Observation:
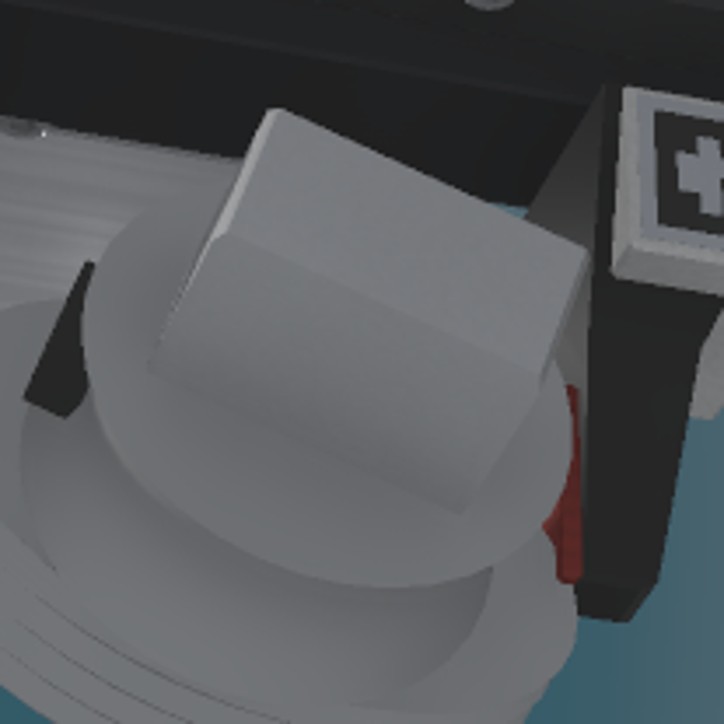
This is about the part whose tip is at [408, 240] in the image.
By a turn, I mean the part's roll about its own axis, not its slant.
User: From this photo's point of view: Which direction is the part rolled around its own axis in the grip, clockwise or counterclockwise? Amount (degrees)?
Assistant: clockwise, 18°

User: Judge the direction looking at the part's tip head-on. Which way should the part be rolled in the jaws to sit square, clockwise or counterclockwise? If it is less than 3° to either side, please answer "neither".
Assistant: counterclockwise

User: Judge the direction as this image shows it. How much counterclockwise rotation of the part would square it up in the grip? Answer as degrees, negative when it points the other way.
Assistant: 18

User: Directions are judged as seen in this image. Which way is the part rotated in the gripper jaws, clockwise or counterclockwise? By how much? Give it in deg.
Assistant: clockwise, 18°
